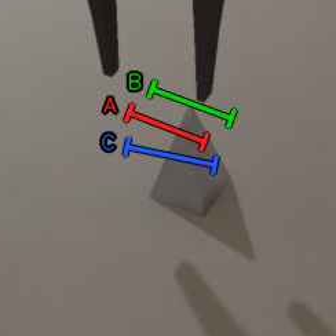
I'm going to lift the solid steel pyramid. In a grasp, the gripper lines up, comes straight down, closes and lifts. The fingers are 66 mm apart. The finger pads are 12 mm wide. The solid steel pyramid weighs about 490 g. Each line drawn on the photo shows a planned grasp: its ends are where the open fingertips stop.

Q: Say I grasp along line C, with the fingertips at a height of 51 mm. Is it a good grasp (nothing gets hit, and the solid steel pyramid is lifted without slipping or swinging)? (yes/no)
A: no
